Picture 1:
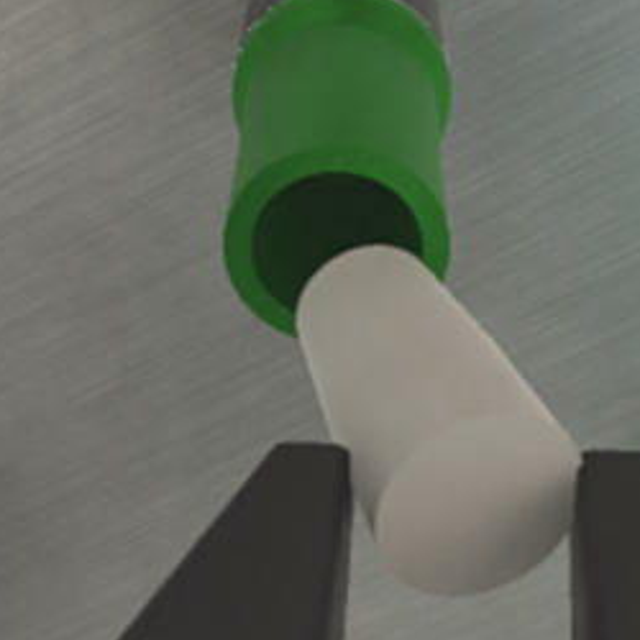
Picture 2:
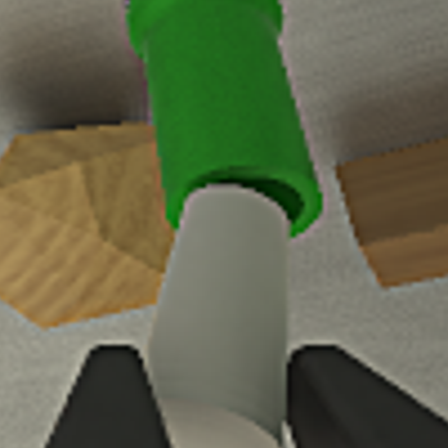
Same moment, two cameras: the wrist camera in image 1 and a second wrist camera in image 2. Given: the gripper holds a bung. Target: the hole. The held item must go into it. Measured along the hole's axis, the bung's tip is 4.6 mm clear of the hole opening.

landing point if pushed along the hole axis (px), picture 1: (367,288)
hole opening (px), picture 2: (243,209)
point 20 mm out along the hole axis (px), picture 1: (333,355)
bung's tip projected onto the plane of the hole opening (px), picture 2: (230,191)
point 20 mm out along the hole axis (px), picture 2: (269,333)

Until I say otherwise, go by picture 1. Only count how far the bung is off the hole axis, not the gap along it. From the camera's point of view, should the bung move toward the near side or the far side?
Toward the near side.
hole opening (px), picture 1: (337,249)
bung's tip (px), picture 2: (235,217)
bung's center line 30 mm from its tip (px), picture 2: (208,411)

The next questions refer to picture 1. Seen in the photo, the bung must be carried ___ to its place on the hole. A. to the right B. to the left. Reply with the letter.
B

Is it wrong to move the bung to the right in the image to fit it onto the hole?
Yes
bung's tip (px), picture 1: (367,310)

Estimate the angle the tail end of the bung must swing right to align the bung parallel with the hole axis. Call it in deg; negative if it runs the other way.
-16
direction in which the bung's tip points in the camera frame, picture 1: [-0.33, -0.44, 0.84]
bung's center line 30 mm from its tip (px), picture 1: (467,482)

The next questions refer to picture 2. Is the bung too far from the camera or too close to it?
Too close to the camera, by 5.5 mm.

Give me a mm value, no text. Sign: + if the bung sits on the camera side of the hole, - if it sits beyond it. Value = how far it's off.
5.5
